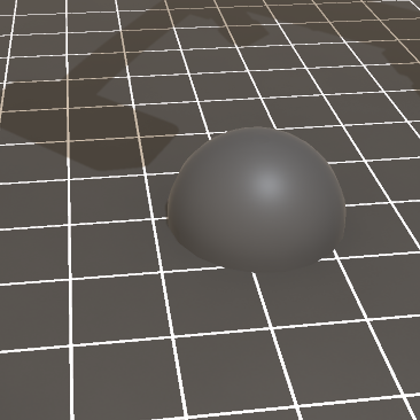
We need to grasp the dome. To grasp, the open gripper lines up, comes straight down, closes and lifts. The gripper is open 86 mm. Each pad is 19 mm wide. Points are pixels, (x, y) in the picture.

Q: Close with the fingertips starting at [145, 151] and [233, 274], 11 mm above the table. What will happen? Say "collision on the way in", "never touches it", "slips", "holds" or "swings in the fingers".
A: slips
